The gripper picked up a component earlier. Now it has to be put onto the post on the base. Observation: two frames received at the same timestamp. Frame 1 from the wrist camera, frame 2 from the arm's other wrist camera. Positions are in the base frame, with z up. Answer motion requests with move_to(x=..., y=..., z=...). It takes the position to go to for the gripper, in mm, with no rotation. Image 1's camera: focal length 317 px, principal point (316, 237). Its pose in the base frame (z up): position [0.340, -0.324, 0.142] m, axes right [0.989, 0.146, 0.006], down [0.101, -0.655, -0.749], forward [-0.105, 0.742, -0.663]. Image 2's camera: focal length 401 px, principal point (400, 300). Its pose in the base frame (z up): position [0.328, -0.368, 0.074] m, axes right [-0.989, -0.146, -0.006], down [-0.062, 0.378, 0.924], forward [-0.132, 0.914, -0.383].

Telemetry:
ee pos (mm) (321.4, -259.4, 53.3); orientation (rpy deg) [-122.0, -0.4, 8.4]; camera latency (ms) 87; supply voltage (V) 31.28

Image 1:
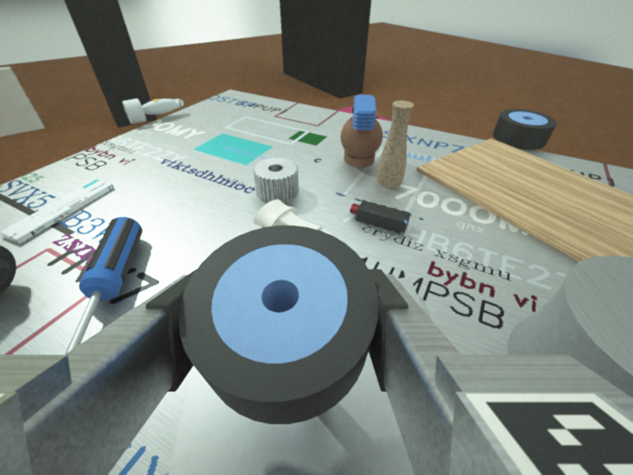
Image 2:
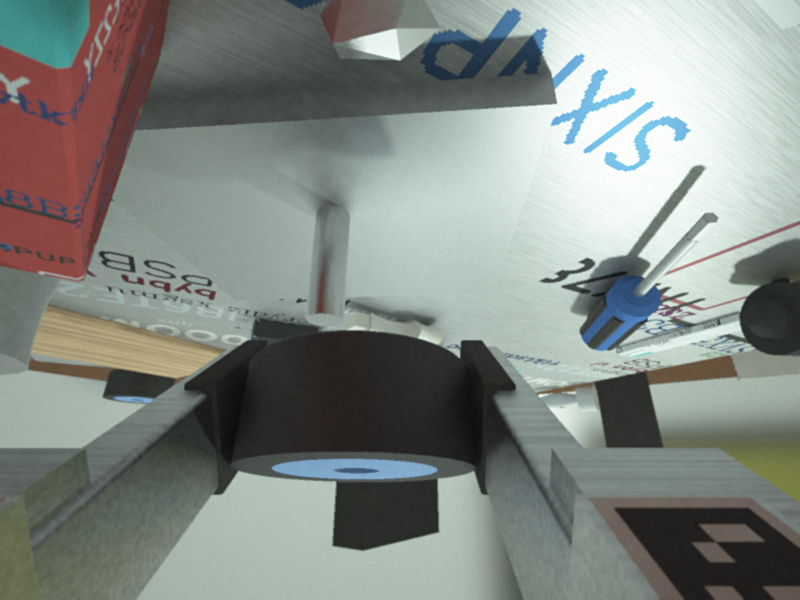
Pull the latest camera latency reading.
87 ms
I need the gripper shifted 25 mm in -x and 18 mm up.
move_to(x=296.4, y=-259.4, z=71.3)
